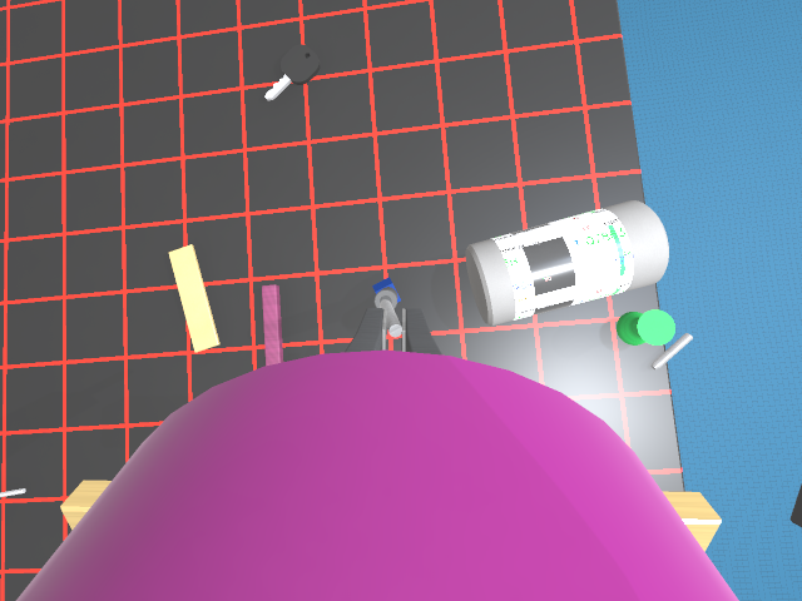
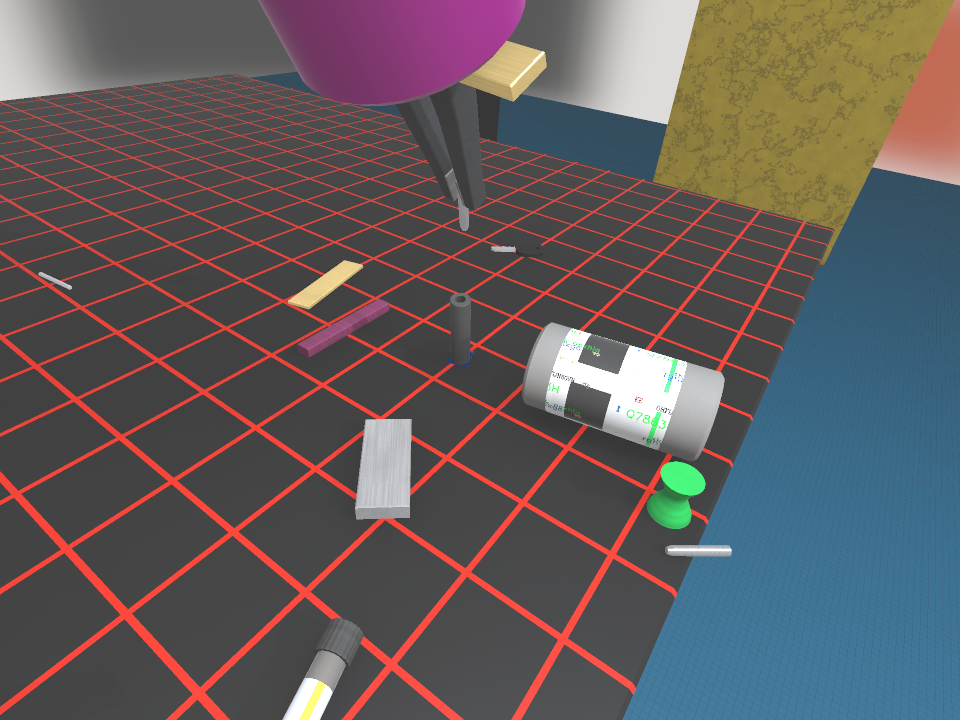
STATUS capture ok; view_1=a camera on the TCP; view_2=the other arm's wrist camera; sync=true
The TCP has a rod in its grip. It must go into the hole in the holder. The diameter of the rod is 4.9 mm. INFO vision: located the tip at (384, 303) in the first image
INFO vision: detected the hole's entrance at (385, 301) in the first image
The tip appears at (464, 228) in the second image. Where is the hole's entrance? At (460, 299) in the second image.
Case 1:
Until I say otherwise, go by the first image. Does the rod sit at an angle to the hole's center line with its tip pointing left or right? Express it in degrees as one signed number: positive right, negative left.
-10

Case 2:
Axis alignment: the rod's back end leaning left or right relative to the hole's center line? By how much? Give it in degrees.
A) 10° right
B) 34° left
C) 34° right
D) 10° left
A

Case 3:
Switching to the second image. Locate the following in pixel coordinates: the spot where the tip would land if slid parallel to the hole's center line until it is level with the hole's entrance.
(464, 298)

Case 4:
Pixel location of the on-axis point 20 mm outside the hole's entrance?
(460, 271)

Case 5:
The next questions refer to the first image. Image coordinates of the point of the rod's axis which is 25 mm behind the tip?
(393, 326)

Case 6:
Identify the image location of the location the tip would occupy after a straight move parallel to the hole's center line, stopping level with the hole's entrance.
(387, 296)

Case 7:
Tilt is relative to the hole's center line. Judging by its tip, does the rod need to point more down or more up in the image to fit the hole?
down

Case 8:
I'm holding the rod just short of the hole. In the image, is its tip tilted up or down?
Up

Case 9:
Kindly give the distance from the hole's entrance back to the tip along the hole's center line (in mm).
47.3 mm

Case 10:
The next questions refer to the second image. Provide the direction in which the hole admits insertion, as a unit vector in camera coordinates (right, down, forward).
[-0.02, 0.69, 0.73]

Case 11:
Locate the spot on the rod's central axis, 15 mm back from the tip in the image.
(463, 209)

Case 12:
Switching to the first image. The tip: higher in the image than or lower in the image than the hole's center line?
higher

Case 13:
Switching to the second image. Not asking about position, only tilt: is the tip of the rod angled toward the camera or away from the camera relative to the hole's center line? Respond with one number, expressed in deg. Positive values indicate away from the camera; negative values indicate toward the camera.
18

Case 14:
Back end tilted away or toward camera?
toward
